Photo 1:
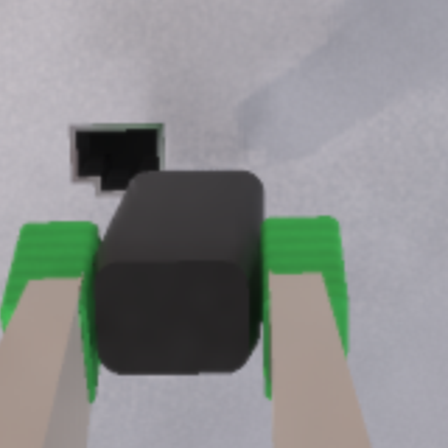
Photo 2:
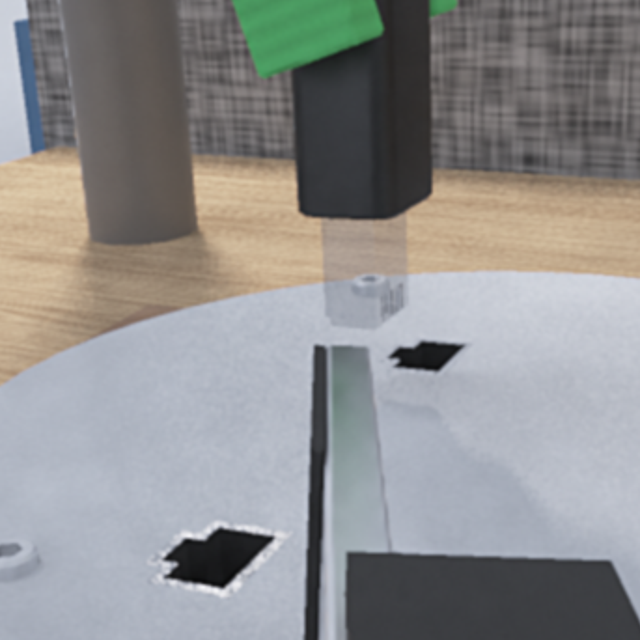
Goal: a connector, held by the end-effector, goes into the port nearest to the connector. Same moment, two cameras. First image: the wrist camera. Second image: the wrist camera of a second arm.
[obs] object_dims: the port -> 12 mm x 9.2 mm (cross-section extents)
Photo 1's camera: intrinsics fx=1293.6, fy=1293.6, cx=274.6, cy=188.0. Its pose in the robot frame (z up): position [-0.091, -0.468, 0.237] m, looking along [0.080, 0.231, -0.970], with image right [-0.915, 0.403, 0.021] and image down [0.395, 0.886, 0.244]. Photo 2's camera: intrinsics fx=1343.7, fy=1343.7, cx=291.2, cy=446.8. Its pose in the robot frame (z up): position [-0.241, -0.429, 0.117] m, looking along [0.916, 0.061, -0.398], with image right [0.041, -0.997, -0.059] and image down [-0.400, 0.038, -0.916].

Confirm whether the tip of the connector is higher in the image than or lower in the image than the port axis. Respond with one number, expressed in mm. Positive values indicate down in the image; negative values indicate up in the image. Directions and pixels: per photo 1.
3
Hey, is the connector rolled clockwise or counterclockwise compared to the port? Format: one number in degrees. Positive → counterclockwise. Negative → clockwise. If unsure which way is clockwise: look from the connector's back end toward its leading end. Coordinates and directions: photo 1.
0
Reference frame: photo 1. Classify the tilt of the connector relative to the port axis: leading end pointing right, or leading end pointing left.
right
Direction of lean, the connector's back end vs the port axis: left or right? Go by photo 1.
left
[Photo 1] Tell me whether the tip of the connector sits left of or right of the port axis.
right
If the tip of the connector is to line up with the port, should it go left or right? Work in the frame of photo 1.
left
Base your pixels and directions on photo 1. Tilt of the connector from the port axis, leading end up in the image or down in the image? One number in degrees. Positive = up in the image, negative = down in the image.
0
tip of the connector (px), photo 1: (204, 191)
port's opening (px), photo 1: (117, 153)
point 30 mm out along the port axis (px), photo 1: (94, 205)
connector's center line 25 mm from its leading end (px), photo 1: (191, 244)
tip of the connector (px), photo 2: (370, 316)
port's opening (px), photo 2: (429, 356)
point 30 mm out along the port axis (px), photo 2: (425, 147)
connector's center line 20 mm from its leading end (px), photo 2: (365, 167)
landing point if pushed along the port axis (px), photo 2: (372, 384)
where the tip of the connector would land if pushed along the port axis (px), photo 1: (206, 175)
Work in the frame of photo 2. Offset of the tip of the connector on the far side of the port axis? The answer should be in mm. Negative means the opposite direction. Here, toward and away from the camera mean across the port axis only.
-11
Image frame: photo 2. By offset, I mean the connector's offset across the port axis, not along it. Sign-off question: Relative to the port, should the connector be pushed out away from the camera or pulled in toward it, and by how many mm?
Out away from the camera, 11 mm
